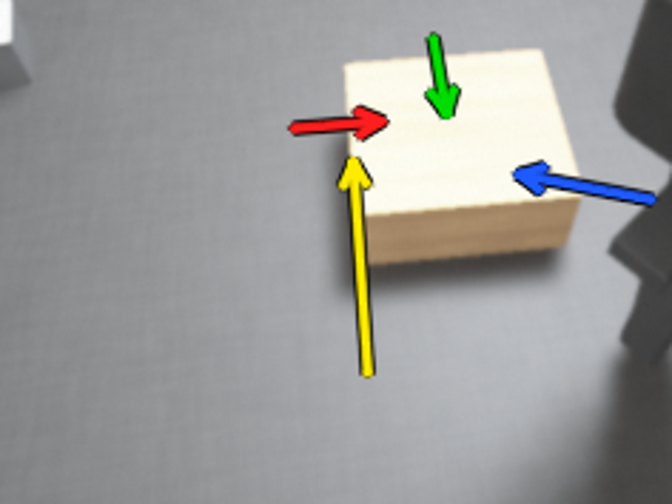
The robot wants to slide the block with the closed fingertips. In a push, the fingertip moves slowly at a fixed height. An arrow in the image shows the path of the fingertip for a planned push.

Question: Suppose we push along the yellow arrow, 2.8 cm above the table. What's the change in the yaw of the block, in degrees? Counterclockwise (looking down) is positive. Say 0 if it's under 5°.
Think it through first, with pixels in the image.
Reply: The push goes from (367, 372) to (353, 162).
In the image, it goes mostly up.
The center of mass is at (453, 153). Projected to the push's height, it's at (455, 133).
The push's line passes left of the center of mass.
Pushing up, left of the center of mass, turns it clockwise.
Answer: -28
